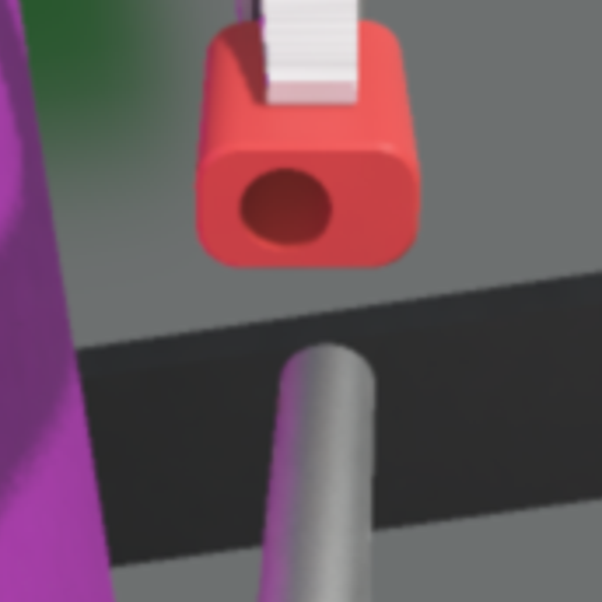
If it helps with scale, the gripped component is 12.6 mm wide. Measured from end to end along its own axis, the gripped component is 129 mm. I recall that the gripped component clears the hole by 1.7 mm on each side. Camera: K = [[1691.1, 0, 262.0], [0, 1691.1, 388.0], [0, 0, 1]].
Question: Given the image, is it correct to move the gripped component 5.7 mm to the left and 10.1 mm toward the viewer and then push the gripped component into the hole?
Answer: No. That move goes the wrong way. Tilt the gripped component's back end 4° to the right, pivoting on its leading end. Shift the gripped component 5.7 mm to the left and 10.1 mm away from the viewer. Then push it straight in.
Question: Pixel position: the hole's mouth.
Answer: [285, 210]
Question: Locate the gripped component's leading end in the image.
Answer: [327, 378]
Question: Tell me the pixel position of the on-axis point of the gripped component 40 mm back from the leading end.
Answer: [314, 572]
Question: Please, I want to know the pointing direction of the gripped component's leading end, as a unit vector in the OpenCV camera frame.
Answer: [0.07, -0.57, 0.82]
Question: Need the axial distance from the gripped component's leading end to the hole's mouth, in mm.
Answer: 67.6 mm
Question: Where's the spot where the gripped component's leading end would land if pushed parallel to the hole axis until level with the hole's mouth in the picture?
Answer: [317, 156]
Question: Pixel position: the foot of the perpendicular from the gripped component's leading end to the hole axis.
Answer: [287, 440]
